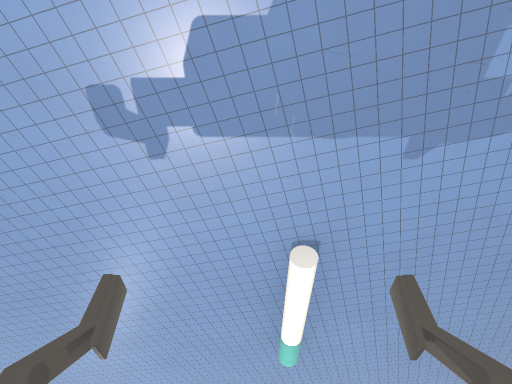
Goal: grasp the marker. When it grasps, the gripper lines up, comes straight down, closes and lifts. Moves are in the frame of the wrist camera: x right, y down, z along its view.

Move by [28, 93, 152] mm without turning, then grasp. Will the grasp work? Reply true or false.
true
